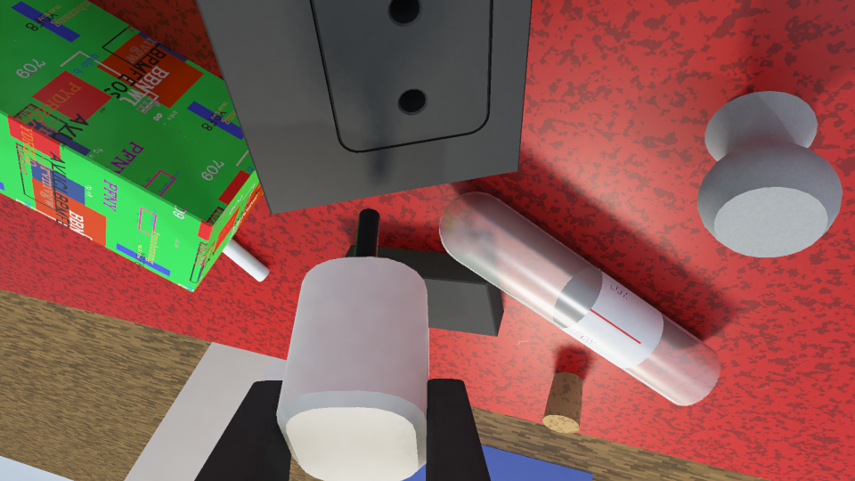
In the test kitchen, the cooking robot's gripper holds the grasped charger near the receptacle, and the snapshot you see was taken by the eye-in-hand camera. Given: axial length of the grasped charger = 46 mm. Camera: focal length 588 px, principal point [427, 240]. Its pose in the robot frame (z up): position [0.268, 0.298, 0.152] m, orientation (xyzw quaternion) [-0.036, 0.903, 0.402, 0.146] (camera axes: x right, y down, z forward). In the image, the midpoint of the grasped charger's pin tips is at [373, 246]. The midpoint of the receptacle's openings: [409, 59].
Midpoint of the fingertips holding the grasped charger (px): [360, 389]
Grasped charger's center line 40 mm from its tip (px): [358, 417]
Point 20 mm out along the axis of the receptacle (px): [431, 121]
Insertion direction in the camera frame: [-0.20, -0.72, 0.67]
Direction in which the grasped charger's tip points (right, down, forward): [0.00, -0.72, 0.69]
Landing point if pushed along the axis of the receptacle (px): [366, 209]
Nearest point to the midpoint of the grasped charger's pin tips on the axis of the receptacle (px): [421, 93]
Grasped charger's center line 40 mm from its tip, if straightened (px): [406, 414]

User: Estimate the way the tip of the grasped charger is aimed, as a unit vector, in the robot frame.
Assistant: [0.29, 0.02, -0.96]

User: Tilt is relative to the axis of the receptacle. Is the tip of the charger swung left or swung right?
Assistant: It's swung right.

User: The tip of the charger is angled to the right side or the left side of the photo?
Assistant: It is angled to the right side.

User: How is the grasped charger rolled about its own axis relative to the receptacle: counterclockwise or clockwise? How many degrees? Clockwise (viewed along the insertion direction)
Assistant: Clockwise, 2 degrees

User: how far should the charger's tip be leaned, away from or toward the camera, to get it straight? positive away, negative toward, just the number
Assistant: -2°

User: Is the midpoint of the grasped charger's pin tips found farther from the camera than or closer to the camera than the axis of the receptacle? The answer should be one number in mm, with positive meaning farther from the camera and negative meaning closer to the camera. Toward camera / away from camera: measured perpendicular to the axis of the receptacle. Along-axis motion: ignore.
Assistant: 35.0

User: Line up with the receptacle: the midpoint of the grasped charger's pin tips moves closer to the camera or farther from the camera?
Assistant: Closer

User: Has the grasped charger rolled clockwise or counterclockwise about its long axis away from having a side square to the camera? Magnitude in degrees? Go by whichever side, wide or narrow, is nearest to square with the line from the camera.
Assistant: Counterclockwise, 9 degrees

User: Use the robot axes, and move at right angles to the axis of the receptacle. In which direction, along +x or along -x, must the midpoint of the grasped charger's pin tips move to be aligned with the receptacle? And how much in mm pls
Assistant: -x, 11.2 mm
